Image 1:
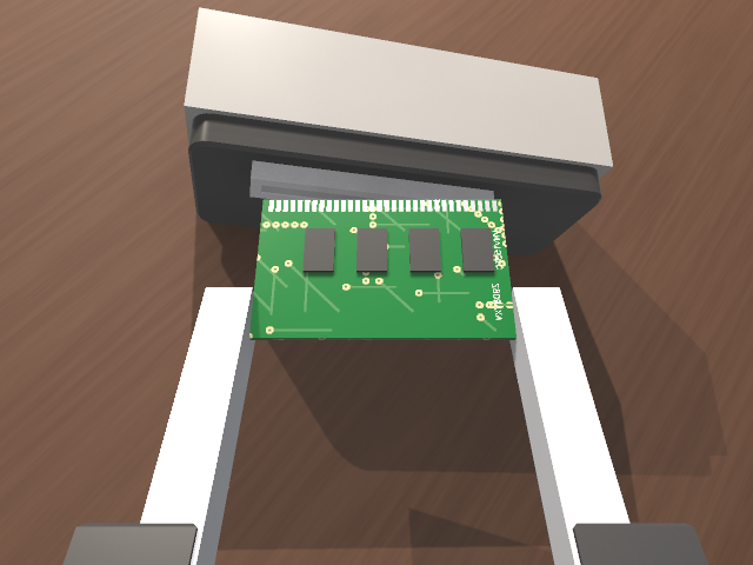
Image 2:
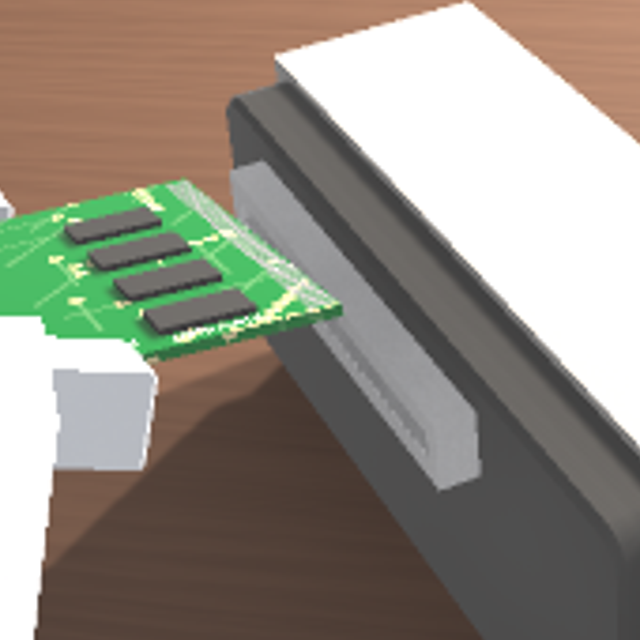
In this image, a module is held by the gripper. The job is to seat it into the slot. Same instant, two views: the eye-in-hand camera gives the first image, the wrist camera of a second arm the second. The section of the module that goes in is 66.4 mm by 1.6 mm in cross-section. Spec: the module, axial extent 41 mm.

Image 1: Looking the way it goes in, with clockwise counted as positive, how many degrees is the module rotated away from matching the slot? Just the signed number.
-12.9
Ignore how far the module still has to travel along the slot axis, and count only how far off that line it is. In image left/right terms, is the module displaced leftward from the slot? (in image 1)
No
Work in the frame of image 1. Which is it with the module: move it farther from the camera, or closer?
Move it farther from the camera, 15 mm.
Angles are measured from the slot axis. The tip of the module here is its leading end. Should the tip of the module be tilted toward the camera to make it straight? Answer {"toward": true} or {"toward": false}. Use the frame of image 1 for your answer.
{"toward": true}
